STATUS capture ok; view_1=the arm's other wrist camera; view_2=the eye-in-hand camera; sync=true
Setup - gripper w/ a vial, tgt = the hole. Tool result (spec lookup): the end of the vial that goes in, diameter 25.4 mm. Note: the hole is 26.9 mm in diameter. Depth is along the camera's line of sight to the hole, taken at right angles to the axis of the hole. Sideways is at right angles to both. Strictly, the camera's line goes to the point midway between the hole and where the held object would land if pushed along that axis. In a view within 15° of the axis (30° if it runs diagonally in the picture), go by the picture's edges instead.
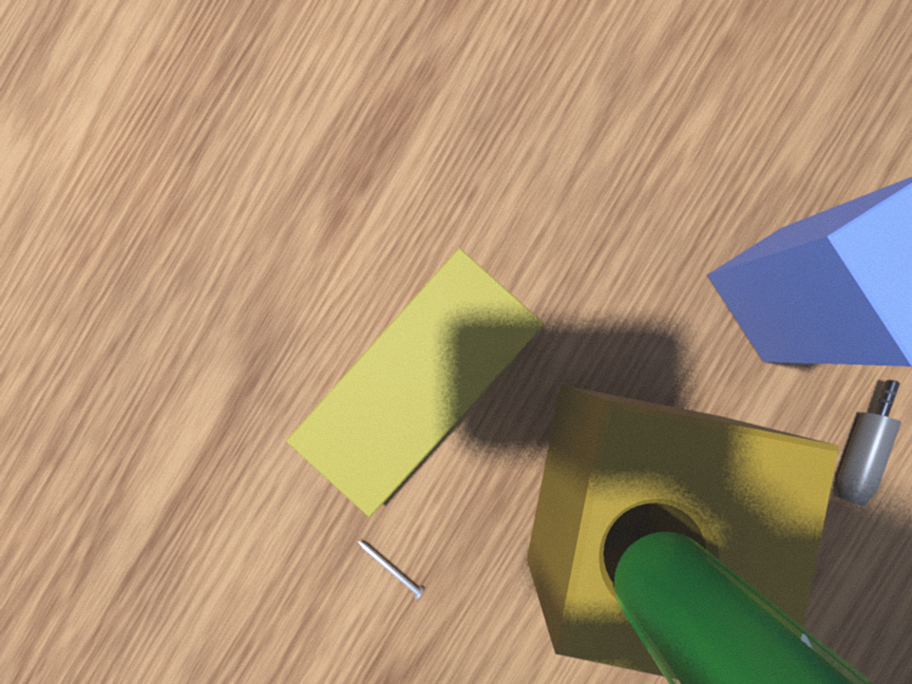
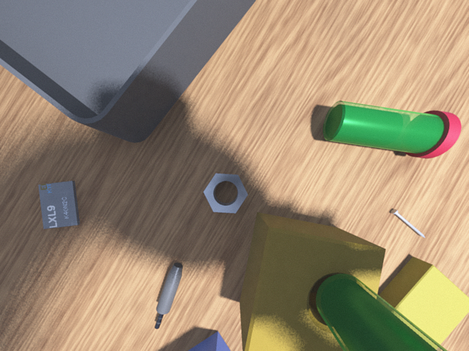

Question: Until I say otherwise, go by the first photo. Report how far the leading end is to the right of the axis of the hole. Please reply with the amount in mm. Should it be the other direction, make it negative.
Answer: -3.0
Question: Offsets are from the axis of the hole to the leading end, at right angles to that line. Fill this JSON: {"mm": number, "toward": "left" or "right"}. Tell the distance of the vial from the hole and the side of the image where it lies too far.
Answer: {"mm": 3.0, "toward": "left"}
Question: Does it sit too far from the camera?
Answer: Yes.
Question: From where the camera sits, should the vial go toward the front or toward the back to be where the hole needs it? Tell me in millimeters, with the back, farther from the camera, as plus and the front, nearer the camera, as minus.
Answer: -2.7 mm
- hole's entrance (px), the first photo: (658, 558)
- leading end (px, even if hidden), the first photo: (663, 580)
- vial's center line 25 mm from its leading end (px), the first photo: (744, 670)
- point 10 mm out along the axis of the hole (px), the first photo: (682, 583)
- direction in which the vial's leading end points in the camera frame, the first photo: [0.00, 0.00, 1.00]
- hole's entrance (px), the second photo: (337, 303)
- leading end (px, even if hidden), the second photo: (341, 298)
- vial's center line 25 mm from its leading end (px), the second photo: (382, 345)
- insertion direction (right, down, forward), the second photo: [-0.02, 0.00, 1.00]
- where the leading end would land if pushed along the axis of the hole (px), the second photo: (337, 295)
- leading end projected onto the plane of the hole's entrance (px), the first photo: (657, 573)
